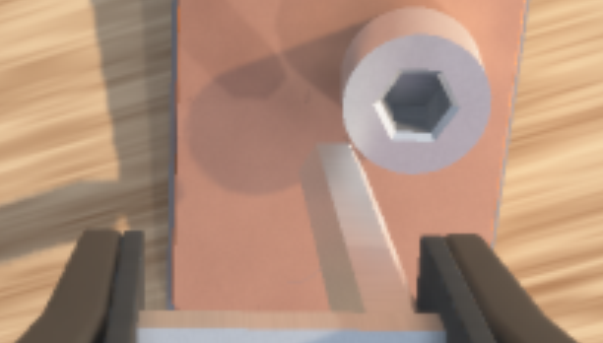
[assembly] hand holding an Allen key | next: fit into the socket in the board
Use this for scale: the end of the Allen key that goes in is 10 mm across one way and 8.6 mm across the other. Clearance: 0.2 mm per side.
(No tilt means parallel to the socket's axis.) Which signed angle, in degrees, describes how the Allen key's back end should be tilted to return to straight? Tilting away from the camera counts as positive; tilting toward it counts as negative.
+7.4°

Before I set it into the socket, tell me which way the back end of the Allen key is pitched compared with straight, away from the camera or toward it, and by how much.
Toward the camera by 7.4°

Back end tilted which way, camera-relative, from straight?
Toward the camera.

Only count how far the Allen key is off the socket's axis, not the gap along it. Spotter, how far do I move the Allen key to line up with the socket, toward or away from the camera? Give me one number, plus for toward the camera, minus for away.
+8 mm

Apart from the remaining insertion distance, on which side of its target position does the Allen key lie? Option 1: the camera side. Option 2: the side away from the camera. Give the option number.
2

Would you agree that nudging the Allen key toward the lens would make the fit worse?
No

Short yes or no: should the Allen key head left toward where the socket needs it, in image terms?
No

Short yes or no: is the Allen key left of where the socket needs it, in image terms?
Yes

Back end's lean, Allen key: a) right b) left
a

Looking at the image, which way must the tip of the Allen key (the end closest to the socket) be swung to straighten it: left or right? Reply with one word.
right

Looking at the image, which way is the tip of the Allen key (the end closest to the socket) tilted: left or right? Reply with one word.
left
